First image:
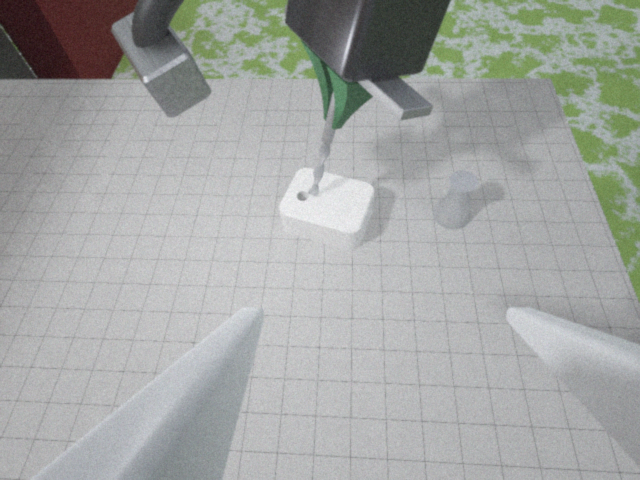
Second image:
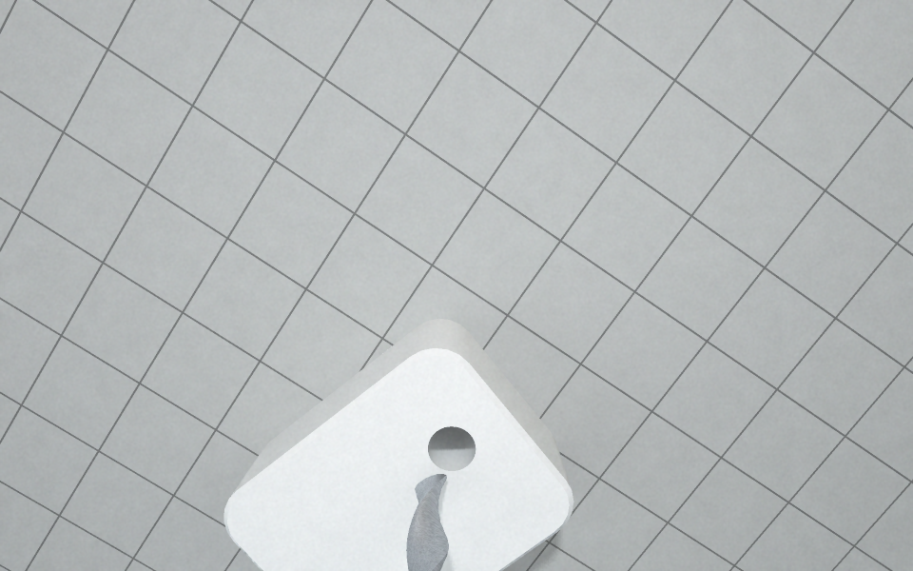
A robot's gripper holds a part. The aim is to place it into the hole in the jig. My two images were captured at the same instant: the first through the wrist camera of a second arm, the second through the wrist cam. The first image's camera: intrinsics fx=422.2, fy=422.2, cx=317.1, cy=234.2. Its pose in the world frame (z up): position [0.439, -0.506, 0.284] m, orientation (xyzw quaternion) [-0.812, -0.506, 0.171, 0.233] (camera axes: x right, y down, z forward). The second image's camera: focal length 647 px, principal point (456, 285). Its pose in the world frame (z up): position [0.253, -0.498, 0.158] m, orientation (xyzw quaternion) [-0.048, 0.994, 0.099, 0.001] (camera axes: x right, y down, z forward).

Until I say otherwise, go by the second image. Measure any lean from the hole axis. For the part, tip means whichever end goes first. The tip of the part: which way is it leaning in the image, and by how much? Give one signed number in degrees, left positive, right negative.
2°

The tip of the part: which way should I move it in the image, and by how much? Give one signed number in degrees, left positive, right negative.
-2°

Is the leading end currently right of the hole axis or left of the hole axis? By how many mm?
Left, 3.7 mm

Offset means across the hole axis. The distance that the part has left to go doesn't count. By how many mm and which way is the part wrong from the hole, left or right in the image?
3.7 mm left

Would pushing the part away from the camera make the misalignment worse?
Yes

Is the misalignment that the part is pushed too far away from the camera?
Yes

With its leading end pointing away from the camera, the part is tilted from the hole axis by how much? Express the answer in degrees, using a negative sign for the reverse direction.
-17

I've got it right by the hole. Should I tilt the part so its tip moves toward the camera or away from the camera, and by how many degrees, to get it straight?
Tip away from the camera, 17°

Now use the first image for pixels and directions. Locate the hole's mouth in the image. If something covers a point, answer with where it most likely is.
(302, 195)

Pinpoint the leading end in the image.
(312, 194)

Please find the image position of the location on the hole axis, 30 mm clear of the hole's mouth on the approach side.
(299, 168)

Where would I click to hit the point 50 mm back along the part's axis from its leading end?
(327, 138)

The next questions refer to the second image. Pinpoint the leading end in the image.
(430, 483)

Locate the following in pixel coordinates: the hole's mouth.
(451, 449)

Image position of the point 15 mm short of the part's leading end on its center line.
(427, 545)

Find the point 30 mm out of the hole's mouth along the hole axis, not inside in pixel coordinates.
(448, 534)

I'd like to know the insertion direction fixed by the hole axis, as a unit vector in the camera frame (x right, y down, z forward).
[0.01, -0.20, 0.98]

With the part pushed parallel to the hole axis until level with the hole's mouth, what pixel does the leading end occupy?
(431, 478)

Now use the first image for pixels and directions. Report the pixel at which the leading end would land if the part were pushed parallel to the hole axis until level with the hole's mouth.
(313, 195)

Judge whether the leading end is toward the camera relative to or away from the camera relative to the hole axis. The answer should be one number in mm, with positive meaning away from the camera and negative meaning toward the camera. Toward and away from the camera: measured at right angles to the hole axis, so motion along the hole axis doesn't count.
-1.0

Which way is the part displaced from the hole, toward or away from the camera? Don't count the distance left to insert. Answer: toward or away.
toward

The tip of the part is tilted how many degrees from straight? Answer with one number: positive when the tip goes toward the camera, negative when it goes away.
+8°

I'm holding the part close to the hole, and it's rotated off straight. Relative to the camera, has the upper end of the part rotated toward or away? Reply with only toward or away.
away

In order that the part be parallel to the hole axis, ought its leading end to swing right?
Yes

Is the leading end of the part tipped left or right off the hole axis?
Left
